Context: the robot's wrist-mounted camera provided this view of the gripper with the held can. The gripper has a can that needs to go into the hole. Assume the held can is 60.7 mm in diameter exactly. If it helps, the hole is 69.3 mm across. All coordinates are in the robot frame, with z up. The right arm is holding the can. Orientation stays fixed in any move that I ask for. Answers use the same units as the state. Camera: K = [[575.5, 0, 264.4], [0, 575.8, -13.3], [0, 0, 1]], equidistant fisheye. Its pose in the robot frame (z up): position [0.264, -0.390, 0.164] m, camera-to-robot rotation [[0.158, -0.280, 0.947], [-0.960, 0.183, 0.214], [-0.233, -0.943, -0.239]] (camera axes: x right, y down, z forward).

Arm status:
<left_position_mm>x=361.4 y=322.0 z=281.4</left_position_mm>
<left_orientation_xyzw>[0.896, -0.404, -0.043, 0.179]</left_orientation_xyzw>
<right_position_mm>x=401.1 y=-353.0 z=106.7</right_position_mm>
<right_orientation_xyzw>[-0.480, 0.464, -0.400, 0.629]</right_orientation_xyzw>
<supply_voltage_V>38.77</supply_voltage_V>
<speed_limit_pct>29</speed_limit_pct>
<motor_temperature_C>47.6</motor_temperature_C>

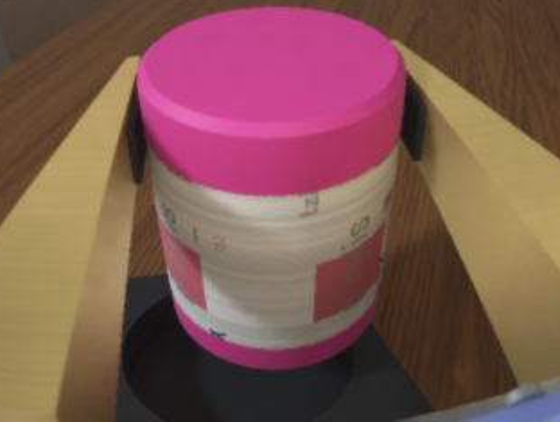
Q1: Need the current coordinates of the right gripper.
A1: x=401.1 y=-353.0 z=106.7

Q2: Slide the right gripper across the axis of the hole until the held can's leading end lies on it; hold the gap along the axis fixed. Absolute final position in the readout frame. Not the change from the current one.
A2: x=388.8 y=-344.3 z=110.2

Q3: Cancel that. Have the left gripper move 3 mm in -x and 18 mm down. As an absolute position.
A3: x=358.4 y=322.0 z=263.4
